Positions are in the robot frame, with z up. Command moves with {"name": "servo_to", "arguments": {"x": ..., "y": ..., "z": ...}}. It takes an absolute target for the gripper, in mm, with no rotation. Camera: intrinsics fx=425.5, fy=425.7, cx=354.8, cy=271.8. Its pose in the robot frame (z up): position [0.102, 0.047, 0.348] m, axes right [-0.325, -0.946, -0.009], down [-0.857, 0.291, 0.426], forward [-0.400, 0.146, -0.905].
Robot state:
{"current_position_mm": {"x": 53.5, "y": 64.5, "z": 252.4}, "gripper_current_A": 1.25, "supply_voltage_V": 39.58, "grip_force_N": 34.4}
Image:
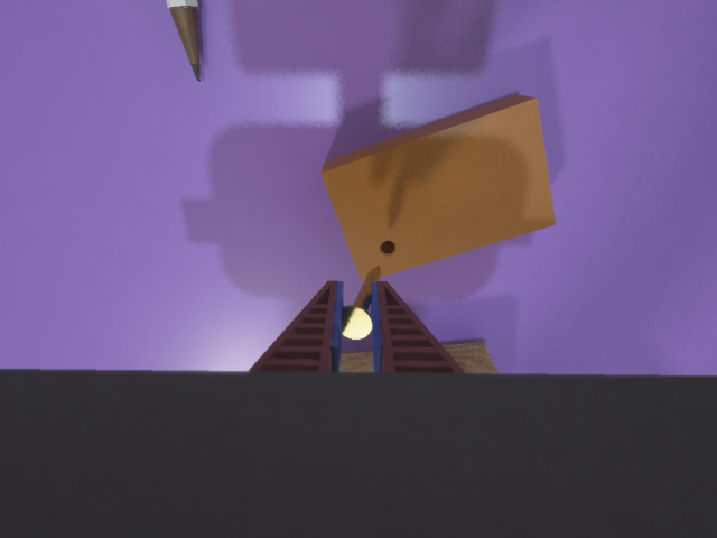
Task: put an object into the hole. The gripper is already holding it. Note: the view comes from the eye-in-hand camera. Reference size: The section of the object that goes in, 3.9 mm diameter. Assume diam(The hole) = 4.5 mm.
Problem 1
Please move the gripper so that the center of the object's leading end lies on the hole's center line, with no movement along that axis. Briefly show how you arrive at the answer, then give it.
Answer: Now at {"x": 53.5, "y": 64.5, "z": 252.4}
Move by {"x": 0.8, "y": -3.8, "z": 0.0}
x: 53.5 + 0.8 = 54.3
y: 64.5 - 3.8 = 60.7
z: 252.4 + 0.0 = 252.4
So: {"name": "servo_to", "arguments": {"x": 54.3, "y": 60.7, "z": 252.4}}

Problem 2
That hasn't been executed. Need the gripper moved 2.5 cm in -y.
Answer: {"name": "servo_to", "arguments": {"x": 53.5, "y": 39.5, "z": 252.4}}
